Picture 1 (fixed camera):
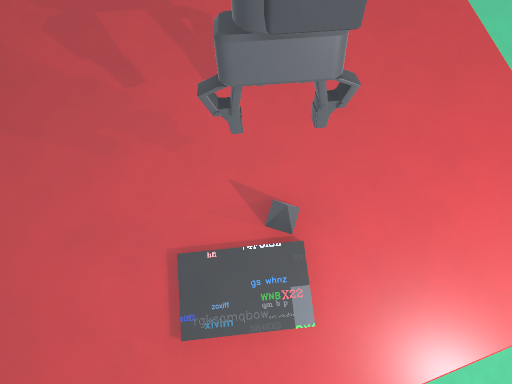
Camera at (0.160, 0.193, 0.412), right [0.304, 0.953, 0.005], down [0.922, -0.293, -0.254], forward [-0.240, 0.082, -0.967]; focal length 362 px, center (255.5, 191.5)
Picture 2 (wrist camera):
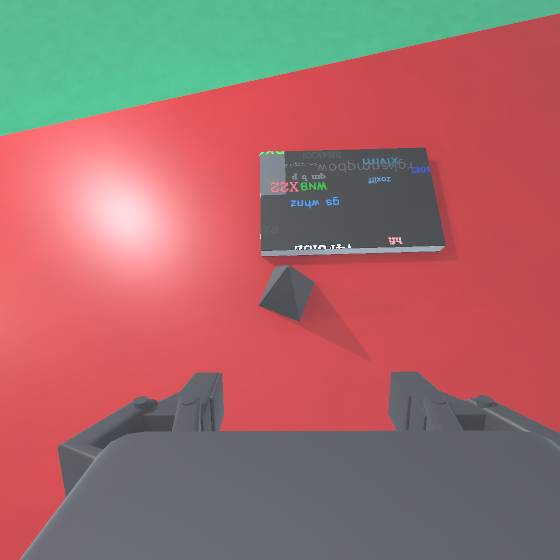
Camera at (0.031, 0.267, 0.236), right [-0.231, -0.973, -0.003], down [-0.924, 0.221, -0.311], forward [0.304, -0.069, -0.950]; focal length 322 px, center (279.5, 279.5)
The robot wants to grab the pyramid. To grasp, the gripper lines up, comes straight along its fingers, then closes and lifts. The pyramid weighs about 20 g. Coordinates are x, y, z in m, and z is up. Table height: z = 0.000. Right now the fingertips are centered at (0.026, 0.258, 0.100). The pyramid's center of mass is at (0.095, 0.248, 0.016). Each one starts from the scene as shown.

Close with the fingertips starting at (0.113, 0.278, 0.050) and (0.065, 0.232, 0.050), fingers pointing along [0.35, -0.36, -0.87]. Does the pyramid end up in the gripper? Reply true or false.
false

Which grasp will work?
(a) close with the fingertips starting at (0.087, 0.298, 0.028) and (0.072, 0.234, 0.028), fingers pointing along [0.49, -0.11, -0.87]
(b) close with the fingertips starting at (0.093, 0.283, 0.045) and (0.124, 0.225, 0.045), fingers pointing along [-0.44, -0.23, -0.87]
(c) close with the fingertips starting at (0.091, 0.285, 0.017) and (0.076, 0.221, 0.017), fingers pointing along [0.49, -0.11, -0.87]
(c)

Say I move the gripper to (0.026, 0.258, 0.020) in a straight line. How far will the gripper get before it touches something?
All the way
